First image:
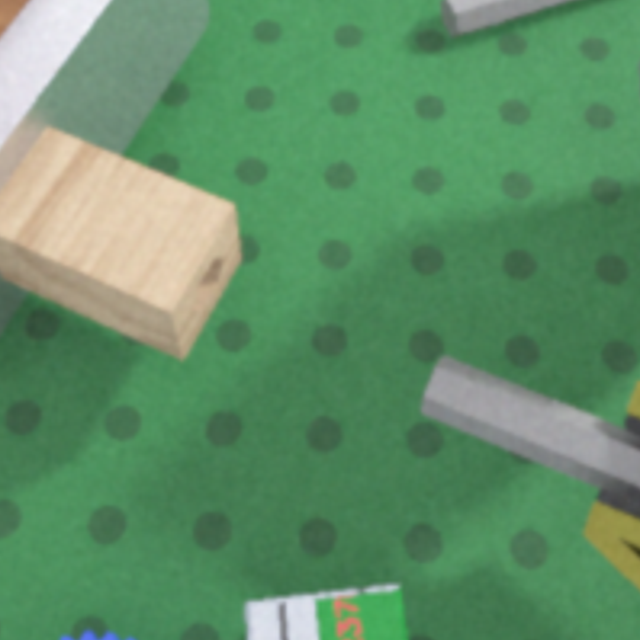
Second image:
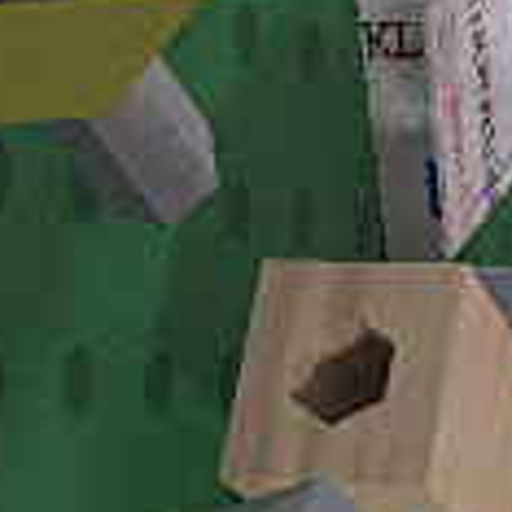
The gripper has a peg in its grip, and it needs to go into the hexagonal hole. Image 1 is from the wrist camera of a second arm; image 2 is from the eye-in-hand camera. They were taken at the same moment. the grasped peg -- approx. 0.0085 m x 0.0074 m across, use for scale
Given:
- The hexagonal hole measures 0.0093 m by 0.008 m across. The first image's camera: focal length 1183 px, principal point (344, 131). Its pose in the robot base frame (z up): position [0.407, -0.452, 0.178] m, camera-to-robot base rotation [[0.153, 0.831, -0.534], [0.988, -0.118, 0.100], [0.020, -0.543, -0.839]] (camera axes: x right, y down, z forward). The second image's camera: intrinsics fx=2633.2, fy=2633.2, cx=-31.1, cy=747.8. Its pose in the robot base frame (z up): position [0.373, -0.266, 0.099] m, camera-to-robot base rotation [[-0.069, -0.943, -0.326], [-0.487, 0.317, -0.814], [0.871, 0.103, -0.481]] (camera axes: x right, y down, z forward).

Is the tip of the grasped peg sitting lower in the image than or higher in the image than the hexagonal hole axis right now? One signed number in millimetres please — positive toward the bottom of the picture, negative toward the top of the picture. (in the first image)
0

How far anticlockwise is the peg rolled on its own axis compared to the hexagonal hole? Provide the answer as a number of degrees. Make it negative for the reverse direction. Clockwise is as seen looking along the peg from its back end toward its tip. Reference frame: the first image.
19

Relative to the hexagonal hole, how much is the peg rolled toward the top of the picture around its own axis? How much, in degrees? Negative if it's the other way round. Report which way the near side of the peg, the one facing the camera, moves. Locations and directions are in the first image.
-19

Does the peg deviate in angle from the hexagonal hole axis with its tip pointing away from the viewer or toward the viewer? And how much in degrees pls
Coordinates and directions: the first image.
Away, 3°

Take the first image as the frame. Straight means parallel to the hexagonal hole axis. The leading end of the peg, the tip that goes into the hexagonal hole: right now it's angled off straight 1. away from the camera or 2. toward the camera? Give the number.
1

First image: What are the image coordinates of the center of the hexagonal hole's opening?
(208, 283)

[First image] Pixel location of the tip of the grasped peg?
(432, 383)

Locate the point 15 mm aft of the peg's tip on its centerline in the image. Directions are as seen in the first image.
(535, 426)

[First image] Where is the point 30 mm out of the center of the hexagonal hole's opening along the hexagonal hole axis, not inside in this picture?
(399, 367)

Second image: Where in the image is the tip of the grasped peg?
(161, 172)

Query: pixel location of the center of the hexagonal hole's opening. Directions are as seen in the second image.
(341, 370)

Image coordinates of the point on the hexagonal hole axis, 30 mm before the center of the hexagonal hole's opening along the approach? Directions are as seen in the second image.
(200, 204)

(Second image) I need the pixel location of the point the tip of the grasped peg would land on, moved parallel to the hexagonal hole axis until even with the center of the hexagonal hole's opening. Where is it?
(331, 371)

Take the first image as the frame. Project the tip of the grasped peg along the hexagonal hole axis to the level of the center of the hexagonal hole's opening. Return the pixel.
(209, 286)
